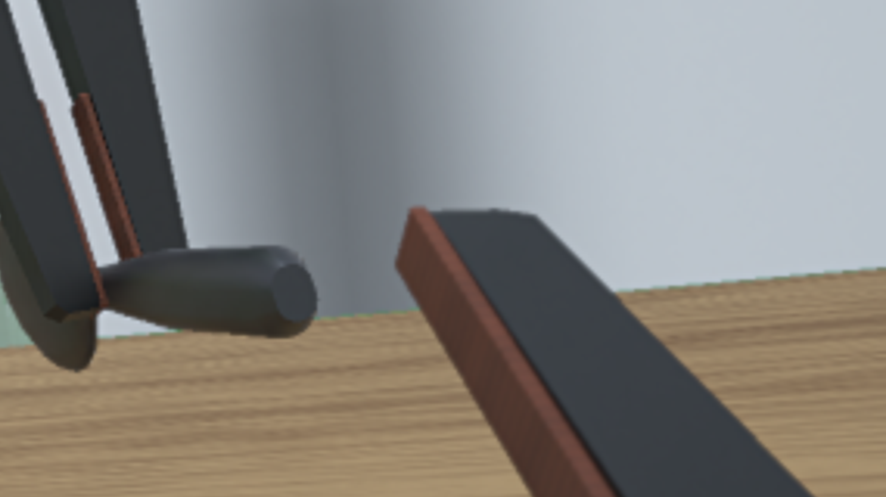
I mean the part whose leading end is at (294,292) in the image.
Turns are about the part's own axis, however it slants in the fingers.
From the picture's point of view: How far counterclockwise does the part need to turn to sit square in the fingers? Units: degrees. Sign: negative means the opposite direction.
-10

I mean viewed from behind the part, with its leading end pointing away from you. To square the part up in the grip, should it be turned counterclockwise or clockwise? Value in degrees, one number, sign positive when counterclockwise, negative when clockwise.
10

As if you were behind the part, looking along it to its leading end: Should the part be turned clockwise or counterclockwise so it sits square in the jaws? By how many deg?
counterclockwise, 10°
